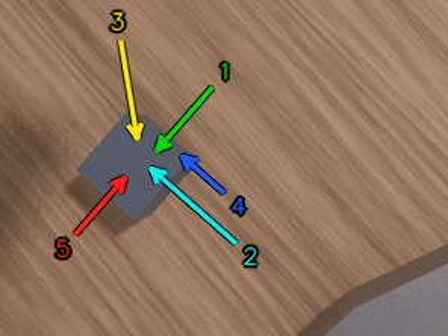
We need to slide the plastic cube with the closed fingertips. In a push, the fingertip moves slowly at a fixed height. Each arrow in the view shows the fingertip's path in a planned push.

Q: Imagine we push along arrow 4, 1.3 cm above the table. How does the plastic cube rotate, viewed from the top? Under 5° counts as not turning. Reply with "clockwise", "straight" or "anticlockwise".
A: anticlockwise
